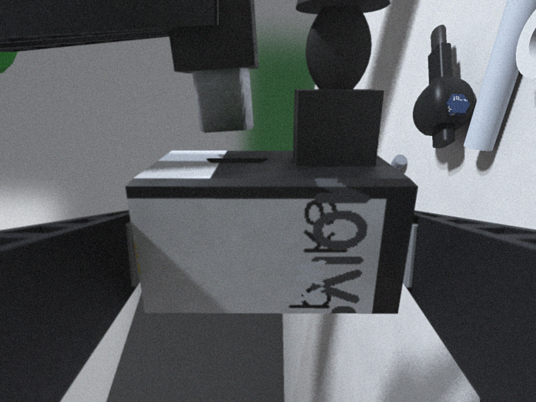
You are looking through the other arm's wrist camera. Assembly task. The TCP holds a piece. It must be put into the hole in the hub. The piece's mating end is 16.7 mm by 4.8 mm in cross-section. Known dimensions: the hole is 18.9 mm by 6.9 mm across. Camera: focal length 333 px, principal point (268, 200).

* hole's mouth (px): (236, 160)
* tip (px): (225, 130)
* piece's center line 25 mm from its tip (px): (216, 39)
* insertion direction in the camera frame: [0.00, 0.94, 0.34]
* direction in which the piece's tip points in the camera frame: [0.07, 0.94, 0.32]
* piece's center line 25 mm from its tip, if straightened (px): (221, 39)
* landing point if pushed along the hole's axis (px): (226, 156)
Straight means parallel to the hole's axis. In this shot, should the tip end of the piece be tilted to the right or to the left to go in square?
It should be tilted to the left.
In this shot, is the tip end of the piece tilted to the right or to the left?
It's tilted to the right.
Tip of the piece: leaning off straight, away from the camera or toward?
Toward
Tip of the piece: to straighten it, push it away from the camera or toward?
Away
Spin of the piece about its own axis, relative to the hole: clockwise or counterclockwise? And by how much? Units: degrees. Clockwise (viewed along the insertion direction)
clockwise, 2 degrees
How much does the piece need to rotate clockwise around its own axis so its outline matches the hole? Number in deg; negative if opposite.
-2
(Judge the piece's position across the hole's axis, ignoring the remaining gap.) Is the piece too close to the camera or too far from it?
Too far
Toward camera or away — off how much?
6.0 mm away from the camera.
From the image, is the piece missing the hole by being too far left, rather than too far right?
Yes
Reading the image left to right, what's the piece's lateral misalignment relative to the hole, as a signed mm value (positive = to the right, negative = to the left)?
-2.9 mm
